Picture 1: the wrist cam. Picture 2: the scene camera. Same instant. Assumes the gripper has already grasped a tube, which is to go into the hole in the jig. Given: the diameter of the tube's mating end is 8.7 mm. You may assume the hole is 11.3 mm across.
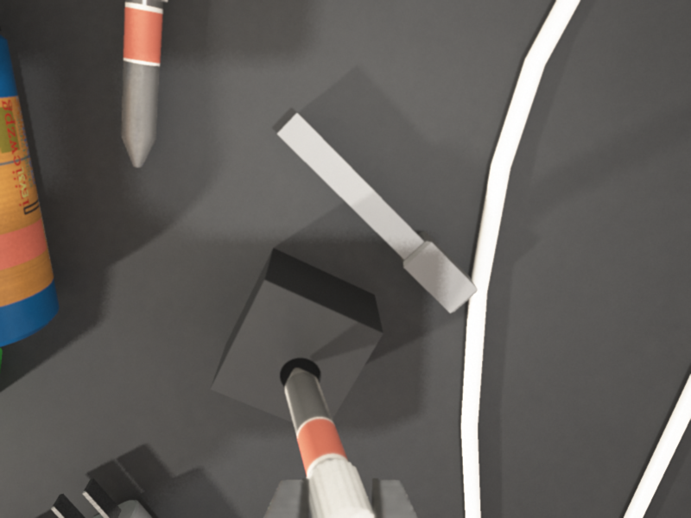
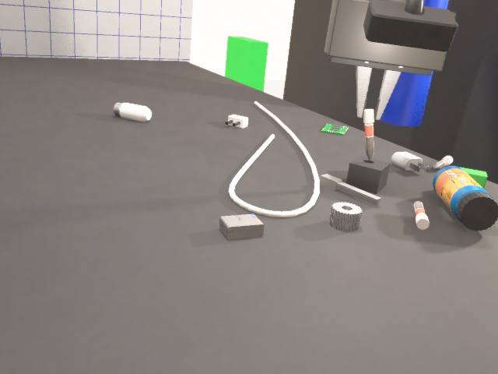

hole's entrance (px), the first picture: (300, 376)
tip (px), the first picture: (296, 371)
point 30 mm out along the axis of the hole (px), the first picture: (295, 447)
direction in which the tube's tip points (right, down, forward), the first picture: [-0.24, -0.34, 0.91]
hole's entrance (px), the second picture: (368, 161)
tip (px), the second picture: (370, 160)
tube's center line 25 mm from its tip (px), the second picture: (369, 138)
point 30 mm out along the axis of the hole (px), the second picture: (373, 134)
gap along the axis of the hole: 2 mm
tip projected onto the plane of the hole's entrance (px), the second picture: (369, 162)
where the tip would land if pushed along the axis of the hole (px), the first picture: (297, 366)
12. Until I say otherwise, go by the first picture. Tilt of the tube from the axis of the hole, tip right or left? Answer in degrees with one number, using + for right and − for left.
-12
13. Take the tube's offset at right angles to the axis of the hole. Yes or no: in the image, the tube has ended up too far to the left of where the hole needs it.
Yes
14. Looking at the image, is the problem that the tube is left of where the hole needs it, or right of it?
It's left of it.
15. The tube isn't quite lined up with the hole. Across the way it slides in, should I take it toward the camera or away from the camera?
away
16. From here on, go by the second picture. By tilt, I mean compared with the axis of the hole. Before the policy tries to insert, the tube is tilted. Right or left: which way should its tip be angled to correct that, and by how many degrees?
Left, 12 degrees
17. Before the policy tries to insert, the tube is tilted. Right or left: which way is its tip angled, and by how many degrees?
Right, 12 degrees
